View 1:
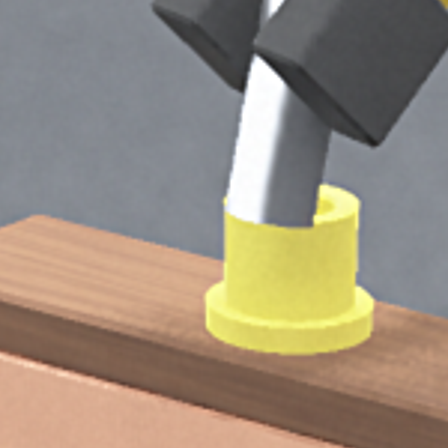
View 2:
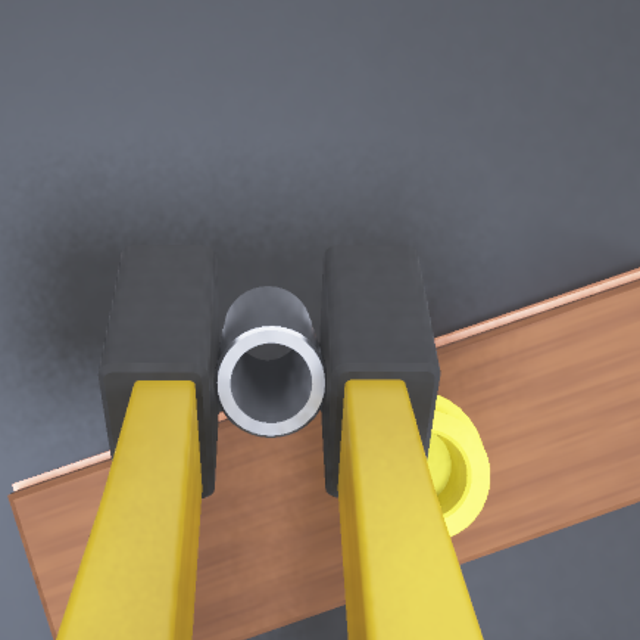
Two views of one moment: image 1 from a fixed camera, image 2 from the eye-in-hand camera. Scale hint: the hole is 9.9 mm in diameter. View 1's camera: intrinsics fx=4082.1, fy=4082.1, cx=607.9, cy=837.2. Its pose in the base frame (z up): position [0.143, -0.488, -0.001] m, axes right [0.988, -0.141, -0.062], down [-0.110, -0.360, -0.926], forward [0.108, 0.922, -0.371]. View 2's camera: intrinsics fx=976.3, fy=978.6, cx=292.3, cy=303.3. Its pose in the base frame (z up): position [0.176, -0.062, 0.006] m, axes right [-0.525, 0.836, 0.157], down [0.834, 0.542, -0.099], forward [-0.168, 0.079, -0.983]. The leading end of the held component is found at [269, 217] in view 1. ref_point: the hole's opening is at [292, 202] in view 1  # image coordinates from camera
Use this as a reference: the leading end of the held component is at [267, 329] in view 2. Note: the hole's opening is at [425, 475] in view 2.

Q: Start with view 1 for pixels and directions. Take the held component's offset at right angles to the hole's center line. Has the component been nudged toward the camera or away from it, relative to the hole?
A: Toward it

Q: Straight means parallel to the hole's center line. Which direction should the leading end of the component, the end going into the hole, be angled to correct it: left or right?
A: right

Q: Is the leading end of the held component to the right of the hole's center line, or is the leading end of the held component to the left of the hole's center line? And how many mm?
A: left, 2 mm

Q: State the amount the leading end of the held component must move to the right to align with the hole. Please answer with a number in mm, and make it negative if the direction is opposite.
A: 2

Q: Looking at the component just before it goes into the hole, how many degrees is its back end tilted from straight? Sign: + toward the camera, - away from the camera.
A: -8°
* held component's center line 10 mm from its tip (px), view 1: [286, 125]
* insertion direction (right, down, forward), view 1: [-0.06, 0.90, 0.44]
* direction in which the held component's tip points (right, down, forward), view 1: [-0.20, 0.93, 0.30]
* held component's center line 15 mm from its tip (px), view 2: [269, 357]
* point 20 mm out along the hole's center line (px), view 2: [458, 501]
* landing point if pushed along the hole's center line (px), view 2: [267, 331]
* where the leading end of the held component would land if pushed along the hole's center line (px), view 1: [268, 270]

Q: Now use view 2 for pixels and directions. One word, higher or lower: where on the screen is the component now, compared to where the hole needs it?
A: higher

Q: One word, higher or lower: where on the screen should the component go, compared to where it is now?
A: lower
